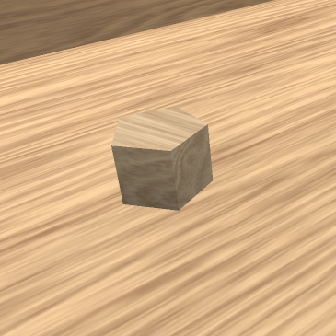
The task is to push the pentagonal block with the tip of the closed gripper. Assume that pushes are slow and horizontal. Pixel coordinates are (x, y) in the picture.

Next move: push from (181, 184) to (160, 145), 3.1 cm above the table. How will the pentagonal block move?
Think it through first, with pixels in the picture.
In the picture, it goes mostly up.
The center of mass is at (161, 157). Projected to the push's height, it's at (159, 141).
The push's line passes through the center of mass.
Pushing up, through the center of mass, slides it with almost no turn.
Answer: It slides along with almost no turn.
